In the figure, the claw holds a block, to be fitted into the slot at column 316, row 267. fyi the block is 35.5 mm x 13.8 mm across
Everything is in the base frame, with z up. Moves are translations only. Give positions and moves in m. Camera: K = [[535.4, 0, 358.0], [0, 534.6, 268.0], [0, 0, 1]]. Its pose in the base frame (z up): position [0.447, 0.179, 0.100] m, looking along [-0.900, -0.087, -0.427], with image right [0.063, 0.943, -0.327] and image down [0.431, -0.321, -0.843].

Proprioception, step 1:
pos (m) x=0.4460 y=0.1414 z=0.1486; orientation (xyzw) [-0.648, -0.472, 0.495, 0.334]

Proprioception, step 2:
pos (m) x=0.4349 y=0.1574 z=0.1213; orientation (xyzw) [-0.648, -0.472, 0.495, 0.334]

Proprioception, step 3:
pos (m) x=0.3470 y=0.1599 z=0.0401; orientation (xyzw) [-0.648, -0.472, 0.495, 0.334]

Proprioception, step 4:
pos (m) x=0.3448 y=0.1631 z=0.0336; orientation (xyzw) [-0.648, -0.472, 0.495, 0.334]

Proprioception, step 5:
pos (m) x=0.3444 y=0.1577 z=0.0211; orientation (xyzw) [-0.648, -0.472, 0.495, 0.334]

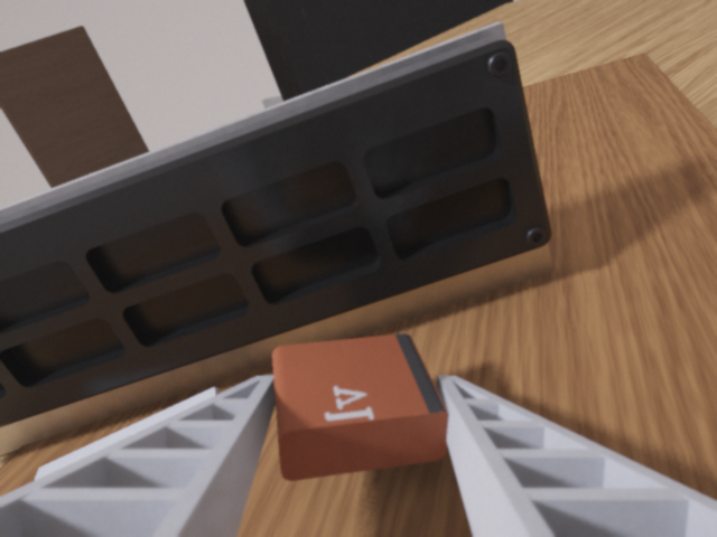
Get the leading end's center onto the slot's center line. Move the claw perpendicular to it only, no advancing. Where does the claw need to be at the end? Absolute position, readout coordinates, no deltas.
x=0.3444 y=0.1551 z=0.0347
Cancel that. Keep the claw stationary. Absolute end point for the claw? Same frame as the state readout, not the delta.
x=0.3444 y=0.1577 z=0.0211
